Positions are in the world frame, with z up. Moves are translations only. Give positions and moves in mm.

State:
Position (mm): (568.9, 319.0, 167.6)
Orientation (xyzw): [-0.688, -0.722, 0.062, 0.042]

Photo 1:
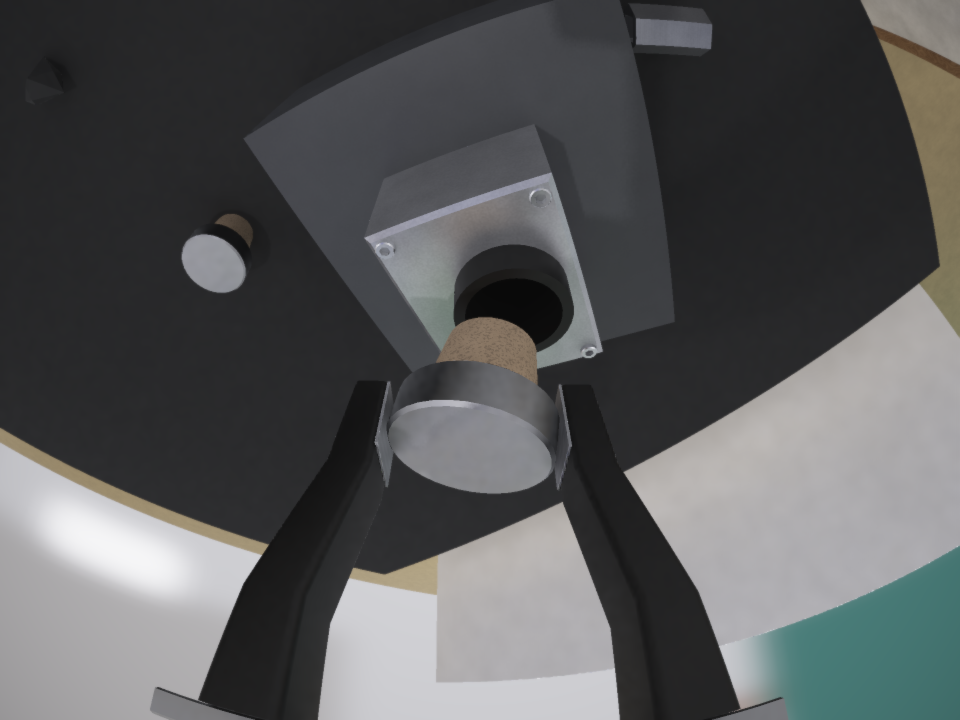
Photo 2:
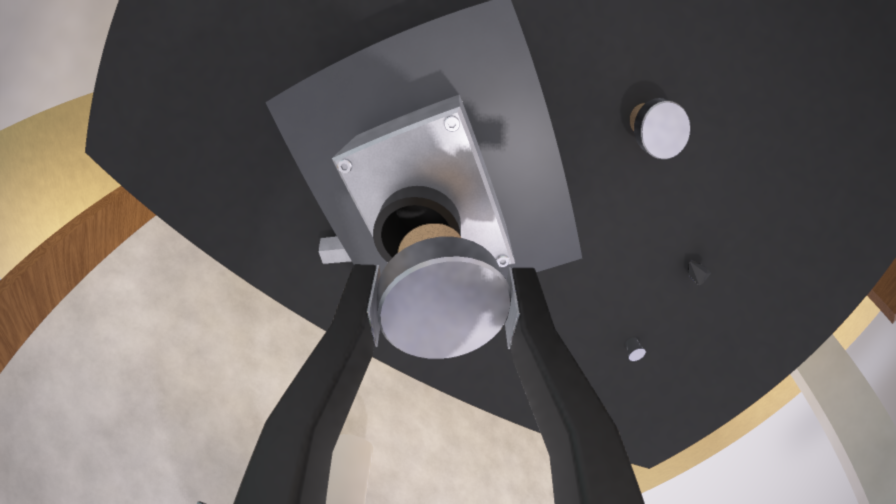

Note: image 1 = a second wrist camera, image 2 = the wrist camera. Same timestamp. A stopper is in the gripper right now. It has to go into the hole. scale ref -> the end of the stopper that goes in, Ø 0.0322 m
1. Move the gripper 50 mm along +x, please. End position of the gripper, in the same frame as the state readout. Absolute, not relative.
(618.9, 319.0, 167.6)

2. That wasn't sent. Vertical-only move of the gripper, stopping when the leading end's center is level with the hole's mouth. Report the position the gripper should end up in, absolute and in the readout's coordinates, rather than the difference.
(568.9, 319.0, 153.3)

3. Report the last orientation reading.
[-0.688, -0.722, 0.062, 0.042]
